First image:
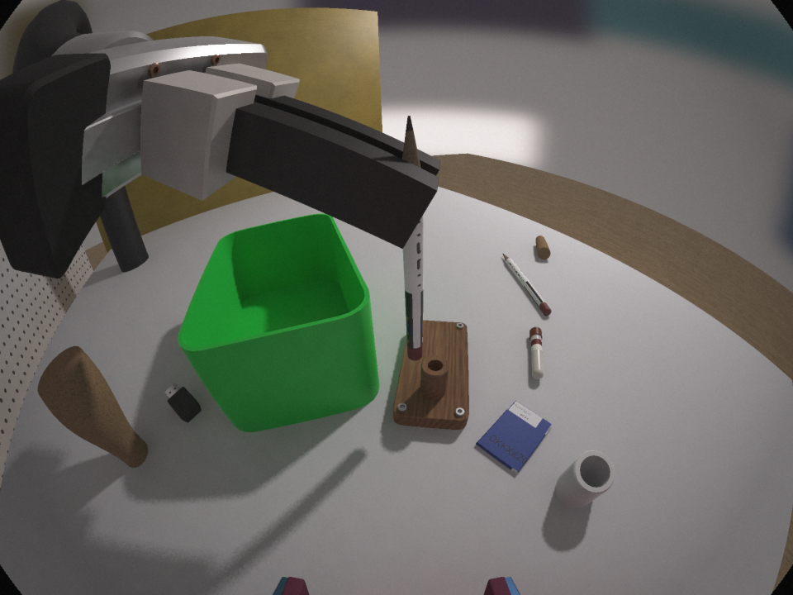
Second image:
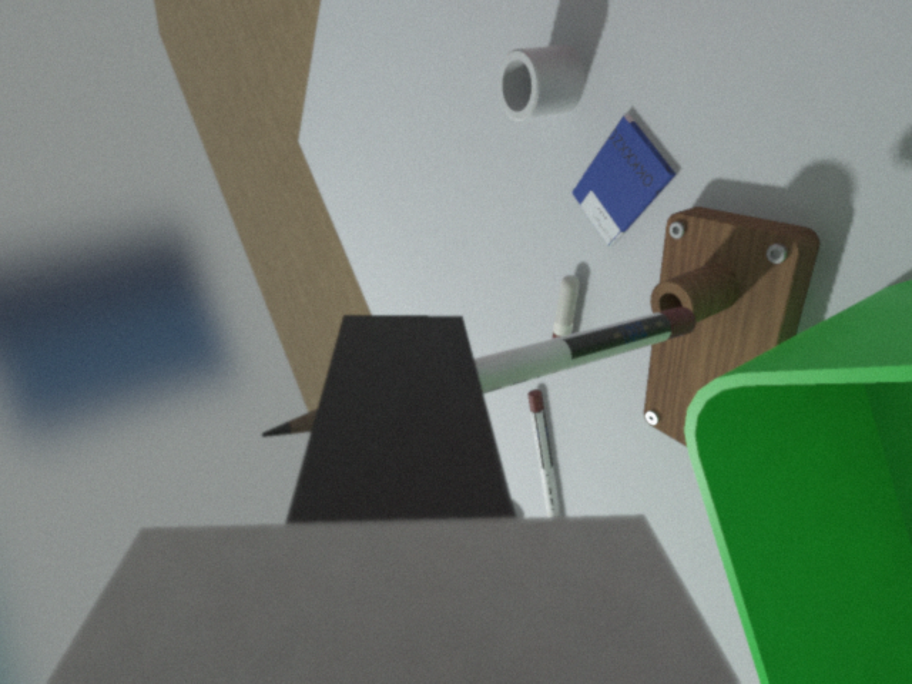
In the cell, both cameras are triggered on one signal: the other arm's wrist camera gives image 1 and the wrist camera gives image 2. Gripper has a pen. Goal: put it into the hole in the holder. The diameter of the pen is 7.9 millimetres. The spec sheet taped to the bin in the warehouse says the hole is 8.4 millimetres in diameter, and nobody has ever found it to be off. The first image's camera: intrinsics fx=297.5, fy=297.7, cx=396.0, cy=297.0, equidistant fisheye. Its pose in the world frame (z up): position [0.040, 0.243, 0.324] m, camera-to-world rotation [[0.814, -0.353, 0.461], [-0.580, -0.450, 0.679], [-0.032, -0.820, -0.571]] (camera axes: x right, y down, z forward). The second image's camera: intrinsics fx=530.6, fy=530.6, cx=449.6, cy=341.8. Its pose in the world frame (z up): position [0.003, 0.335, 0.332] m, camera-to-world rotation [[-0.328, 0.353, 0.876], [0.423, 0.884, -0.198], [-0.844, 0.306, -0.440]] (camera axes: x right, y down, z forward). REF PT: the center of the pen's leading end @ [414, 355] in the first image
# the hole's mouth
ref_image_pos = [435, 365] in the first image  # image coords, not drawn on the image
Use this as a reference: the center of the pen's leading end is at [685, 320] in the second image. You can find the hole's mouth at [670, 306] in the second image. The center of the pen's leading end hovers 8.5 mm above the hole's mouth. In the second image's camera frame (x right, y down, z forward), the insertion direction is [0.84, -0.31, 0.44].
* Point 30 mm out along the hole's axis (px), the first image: [438, 323]
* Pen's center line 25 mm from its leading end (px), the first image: [414, 323]
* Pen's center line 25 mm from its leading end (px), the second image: [623, 336]
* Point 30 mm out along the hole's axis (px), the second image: [598, 336]
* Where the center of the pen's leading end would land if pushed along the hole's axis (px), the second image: [704, 311]
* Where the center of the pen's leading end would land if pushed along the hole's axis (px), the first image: [414, 366]
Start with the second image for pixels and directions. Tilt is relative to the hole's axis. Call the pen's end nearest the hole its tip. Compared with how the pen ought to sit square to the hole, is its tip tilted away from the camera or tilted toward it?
Away from the camera
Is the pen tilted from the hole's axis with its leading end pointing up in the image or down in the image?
Down
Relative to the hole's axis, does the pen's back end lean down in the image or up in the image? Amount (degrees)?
6° up
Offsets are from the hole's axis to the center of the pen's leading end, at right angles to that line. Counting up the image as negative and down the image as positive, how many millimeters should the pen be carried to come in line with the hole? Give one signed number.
-5 mm
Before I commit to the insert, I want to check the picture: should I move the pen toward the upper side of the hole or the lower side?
Move it toward the upper side in the picture.
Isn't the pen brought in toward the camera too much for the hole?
Yes
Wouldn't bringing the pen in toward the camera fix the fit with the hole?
No
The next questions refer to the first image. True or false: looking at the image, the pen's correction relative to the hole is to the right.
True
